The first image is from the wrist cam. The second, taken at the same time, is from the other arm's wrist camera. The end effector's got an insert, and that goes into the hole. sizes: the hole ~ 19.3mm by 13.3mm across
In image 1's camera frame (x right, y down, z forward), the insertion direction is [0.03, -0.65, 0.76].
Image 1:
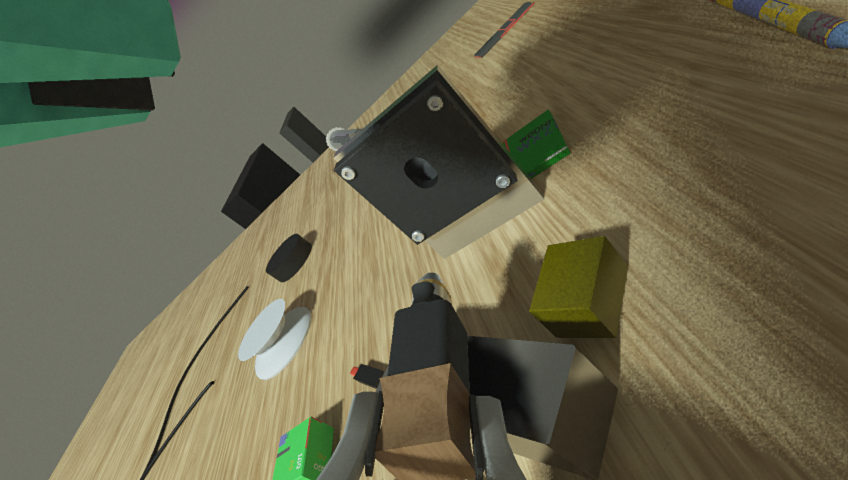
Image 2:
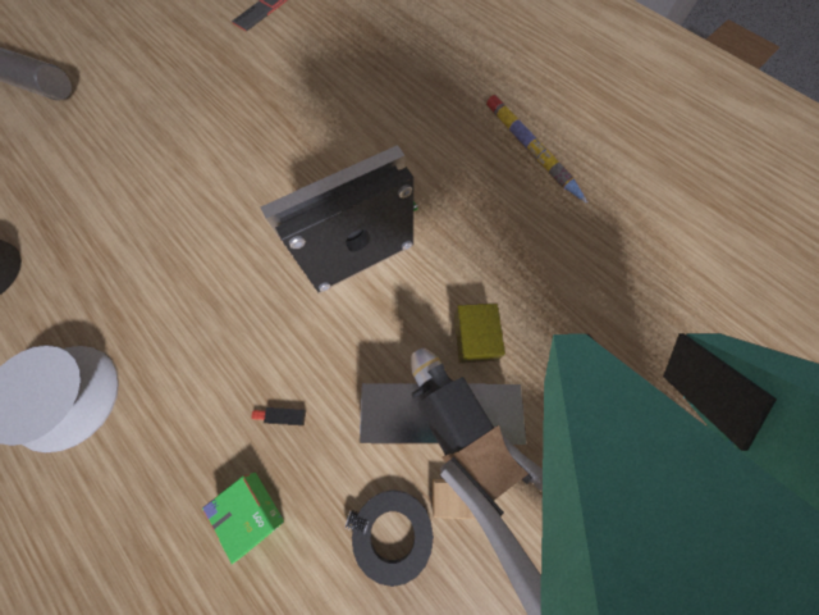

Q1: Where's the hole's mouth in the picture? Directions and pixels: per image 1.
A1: x=421, y=173
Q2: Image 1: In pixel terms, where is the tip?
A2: x=433, y=281
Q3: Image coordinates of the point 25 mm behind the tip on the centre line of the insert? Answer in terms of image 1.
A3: x=431, y=331
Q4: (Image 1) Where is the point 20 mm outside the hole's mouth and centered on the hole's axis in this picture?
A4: x=419, y=196
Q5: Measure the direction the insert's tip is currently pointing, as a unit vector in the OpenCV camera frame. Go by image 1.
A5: [0.04, -0.64, 0.77]
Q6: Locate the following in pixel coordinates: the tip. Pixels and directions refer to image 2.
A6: x=417, y=352
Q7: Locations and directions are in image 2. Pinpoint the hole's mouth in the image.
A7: x=358, y=241
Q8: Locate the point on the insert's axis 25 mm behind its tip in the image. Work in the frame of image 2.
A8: x=442, y=396
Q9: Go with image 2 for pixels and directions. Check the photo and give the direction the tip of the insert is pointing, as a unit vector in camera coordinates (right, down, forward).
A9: [-0.49, -0.82, 0.30]
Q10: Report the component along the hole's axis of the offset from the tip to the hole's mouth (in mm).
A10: 66 mm
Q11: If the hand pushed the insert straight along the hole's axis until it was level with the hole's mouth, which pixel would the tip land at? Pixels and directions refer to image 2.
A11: x=360, y=252
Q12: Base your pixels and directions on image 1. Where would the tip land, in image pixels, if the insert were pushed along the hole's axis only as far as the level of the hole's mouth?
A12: x=435, y=189
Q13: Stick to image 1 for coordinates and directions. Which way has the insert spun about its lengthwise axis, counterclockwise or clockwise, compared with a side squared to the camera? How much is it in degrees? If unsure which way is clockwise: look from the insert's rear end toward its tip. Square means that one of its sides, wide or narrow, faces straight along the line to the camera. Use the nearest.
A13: Counterclockwise, 24°
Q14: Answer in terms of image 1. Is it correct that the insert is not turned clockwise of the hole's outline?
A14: No
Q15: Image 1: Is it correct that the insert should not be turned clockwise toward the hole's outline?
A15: Yes
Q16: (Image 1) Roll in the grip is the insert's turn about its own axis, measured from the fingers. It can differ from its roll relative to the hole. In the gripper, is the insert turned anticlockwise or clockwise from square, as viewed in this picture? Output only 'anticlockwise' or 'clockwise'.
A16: anticlockwise
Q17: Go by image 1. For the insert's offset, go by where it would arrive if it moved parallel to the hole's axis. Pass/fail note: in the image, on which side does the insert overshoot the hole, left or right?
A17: Right
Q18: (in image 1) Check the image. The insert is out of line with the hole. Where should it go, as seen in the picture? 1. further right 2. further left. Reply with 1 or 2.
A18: 2
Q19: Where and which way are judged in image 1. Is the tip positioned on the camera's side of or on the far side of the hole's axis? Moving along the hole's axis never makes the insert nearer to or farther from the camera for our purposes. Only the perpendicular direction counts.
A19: Far side
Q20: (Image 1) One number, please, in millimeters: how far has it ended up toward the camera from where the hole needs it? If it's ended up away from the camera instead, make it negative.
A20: -9 mm
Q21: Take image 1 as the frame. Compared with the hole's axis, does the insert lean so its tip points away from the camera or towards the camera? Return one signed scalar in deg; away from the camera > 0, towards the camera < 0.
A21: +1
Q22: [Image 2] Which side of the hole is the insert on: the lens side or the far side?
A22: the far side
